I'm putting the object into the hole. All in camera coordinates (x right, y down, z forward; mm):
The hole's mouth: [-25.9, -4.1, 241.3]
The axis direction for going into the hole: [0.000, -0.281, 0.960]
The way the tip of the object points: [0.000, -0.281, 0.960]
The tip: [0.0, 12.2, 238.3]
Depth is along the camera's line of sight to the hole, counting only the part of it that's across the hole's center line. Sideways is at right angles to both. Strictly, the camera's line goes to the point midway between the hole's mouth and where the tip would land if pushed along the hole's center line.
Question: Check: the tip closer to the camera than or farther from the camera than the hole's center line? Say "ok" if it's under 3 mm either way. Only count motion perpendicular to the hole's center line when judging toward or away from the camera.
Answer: farther
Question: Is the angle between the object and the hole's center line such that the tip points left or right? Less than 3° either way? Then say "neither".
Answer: neither
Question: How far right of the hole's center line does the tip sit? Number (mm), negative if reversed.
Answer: 28
